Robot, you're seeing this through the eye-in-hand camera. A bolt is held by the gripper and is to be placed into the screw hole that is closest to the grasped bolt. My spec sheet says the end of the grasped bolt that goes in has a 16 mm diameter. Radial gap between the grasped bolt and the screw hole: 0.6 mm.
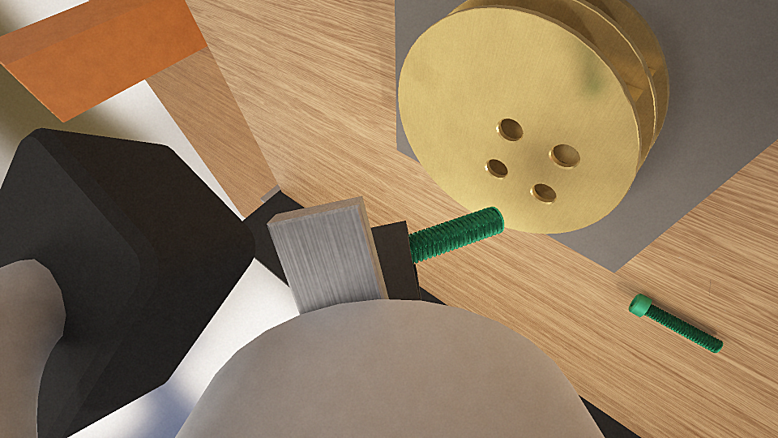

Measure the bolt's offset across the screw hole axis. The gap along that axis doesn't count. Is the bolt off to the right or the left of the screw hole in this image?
The left

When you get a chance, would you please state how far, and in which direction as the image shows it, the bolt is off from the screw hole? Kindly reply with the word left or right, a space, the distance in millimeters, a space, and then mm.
left 9.8 mm

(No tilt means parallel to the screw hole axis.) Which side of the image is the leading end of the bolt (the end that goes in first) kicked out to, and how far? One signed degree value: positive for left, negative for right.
-29°

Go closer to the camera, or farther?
Farther.

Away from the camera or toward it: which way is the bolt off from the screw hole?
toward

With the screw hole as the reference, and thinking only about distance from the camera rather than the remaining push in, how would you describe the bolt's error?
Closer to the camera than the target
